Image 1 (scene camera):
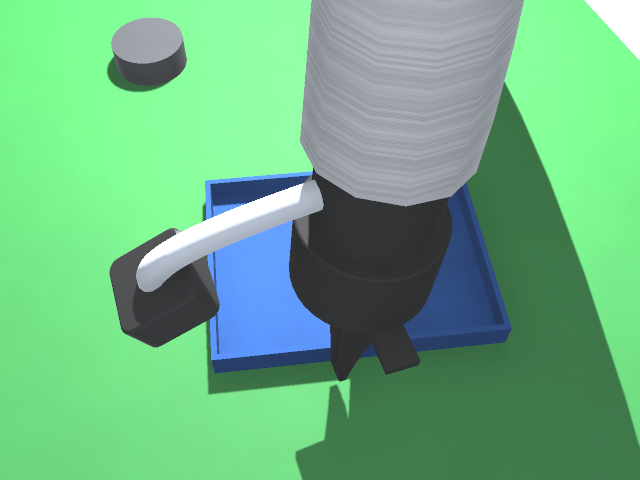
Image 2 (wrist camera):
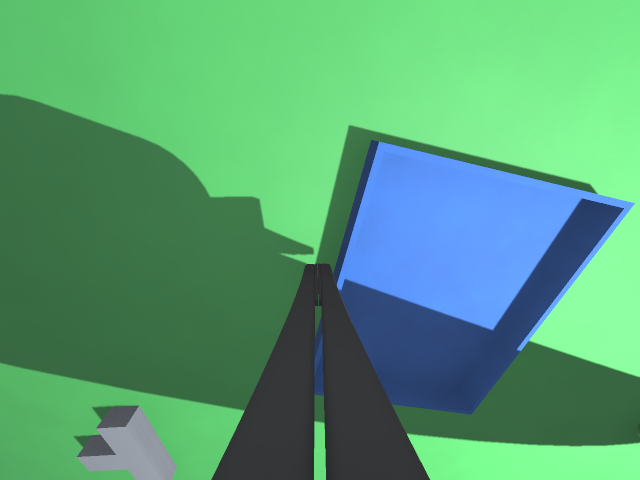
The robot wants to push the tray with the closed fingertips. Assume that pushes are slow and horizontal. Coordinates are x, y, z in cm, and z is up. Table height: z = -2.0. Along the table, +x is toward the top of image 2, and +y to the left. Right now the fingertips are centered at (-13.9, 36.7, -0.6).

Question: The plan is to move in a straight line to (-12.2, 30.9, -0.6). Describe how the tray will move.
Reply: It slides, and turns clockwise by about 20° (seen from above).
